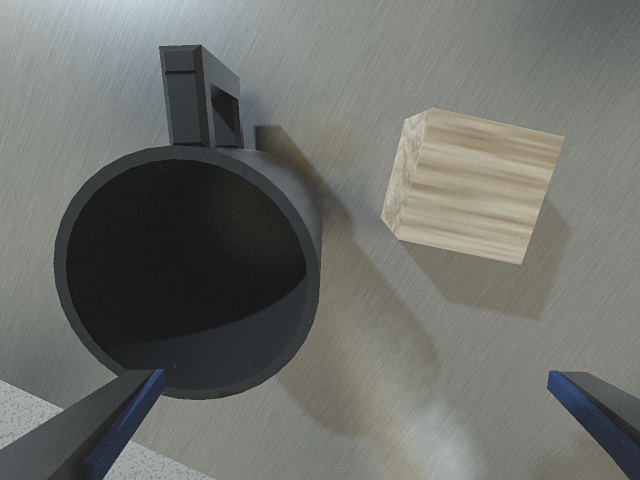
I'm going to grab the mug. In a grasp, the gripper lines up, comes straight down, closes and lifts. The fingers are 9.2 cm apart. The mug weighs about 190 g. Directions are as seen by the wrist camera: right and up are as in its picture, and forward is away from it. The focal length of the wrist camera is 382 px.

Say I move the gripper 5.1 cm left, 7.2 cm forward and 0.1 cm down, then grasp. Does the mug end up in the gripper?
No

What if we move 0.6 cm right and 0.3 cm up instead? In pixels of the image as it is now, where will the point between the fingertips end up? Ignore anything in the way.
(380, 365)

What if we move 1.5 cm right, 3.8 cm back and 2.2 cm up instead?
(485, 321)

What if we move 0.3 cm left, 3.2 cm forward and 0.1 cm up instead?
(336, 339)

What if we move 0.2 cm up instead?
(355, 369)

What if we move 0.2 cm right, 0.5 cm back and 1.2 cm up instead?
(365, 332)

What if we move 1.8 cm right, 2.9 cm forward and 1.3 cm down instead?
(402, 385)
